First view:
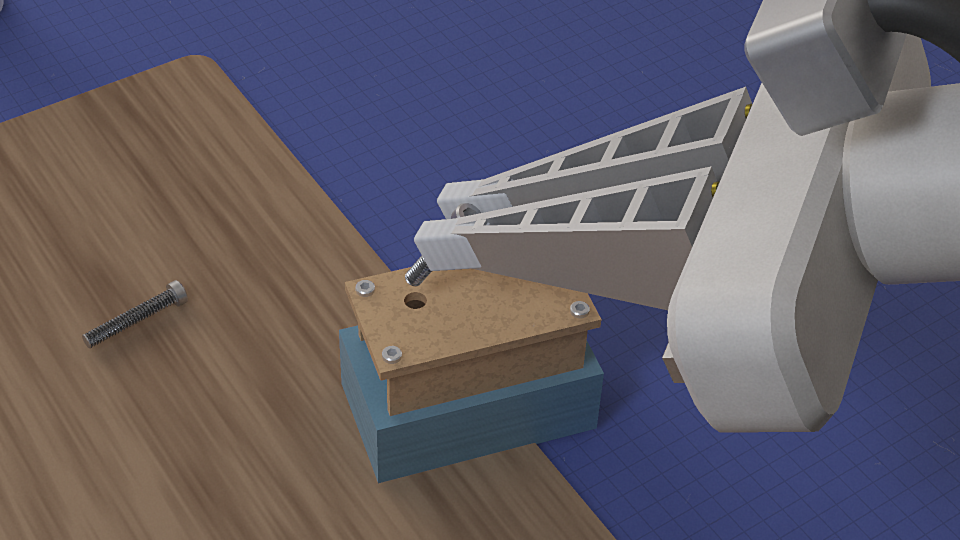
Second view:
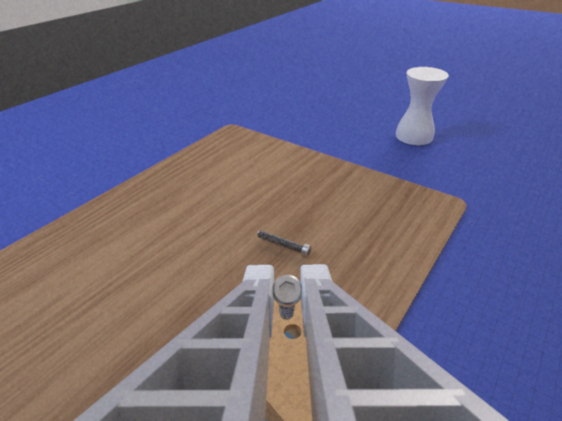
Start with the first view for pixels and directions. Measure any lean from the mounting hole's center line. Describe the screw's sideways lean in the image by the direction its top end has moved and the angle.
Right, 26°
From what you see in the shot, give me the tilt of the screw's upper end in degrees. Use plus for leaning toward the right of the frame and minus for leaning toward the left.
26°
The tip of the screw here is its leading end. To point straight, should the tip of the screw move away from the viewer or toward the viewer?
toward
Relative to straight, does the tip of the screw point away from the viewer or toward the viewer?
away
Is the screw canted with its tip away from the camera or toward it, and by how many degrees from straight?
Tip away from the camera, 11°
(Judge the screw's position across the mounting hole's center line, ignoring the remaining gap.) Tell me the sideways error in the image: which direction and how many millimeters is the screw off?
Left, 1 mm
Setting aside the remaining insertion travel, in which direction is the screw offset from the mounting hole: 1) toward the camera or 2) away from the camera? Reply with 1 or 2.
1
